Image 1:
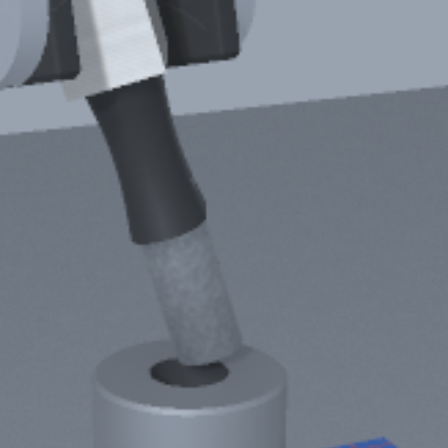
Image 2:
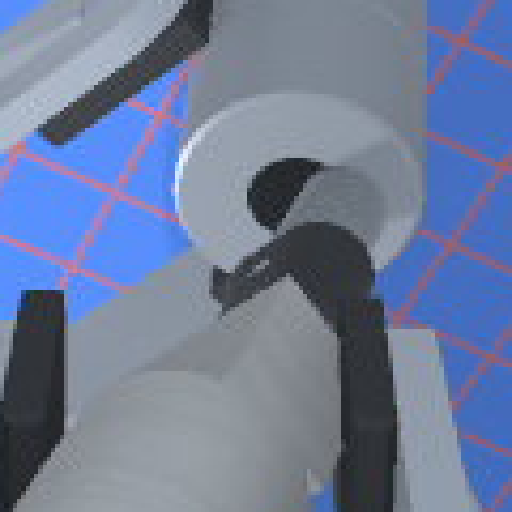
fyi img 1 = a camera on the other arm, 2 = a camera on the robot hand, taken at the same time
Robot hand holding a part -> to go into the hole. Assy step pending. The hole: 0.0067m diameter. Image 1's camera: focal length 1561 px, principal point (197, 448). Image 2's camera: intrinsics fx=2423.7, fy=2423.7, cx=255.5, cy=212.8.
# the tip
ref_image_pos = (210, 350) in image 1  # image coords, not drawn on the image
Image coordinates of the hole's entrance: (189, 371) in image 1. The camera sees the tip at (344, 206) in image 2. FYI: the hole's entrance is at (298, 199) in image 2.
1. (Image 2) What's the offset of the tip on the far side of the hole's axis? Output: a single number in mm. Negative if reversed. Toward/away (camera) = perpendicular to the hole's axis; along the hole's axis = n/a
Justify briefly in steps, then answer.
Image 2: tip at (344, 206), hole at (298, 199)
Image 1: tip at (210, 350), hole at (189, 371)
Let g be the gap along the axis, d the offset away from image 2's camera, and s the offset to the right in image 2
s ≈ 3.1 mm
In image 2 it looks 0.2 mm out along the axis: 0.6 g + 0.8 d - 0.01 s = 0.2
In image 1 it looks 1.8 mm out along the axis: 0.93 g - 0.26 d + 0.28 s = 1.8
Solving: g = 0.9 mm, d = -0.4 mm
Final answer: -0.4
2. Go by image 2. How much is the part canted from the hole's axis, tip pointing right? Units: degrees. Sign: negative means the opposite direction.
12
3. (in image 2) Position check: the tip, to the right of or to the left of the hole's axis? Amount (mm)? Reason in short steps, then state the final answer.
Tip at (344, 206), hole at (298, 199)
Gap along the axis ≈ 1.0 mm
Pushed straight in, it lands at (344, 197)
Its miss has a component of 46.5 px right
Scale that way ≈ 15.22 px/mm
Offset = 46.5 / 15.22 = 3.1 mm
Final answer: Right, 3.1 mm
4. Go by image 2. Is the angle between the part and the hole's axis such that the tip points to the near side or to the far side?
Far side
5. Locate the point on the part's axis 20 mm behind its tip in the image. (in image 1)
(139, 128)
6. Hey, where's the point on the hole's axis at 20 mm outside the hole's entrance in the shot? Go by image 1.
(188, 136)
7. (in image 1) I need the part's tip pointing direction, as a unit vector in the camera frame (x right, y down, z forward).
[0.29, 0.86, 0.42]
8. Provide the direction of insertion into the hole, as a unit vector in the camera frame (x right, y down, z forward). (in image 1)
[0.00, 0.91, 0.42]
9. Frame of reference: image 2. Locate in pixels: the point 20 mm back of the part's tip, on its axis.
(266, 342)
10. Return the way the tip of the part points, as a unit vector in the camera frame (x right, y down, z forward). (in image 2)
[0.26, -0.40, 0.88]
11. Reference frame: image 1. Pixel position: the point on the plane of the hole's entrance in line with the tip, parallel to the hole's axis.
(210, 360)
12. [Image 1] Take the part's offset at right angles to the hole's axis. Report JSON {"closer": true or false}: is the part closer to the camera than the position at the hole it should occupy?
{"closer": false}
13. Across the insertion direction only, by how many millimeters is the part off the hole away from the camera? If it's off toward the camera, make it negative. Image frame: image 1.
+2.5 mm
